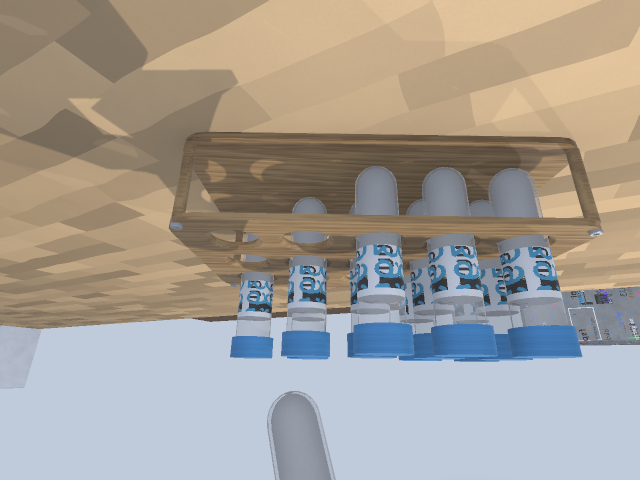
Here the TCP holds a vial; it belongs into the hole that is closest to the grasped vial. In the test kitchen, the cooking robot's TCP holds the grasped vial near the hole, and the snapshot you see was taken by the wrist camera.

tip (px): (288, 392)
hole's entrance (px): (306, 241)
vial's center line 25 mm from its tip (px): (303, 468)
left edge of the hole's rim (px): (282, 240)
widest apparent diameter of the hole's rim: 47 px
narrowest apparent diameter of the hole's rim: 16 px
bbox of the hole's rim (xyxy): [282, 232, 329, 249]
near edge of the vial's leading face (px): (288, 391)
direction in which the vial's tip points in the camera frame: [-0.25, -0.78, 0.58]
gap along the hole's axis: 62.2 mm
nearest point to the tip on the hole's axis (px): (301, 393)
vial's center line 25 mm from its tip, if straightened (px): (285, 468)
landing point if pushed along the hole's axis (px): (295, 241)
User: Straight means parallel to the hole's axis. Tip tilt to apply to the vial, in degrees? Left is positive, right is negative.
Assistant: -14°
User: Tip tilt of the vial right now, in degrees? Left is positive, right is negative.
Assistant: +14°
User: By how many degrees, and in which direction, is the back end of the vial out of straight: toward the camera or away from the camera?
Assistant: 17°, toward the camera
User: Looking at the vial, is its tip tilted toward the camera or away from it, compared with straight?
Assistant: away
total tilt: 22°
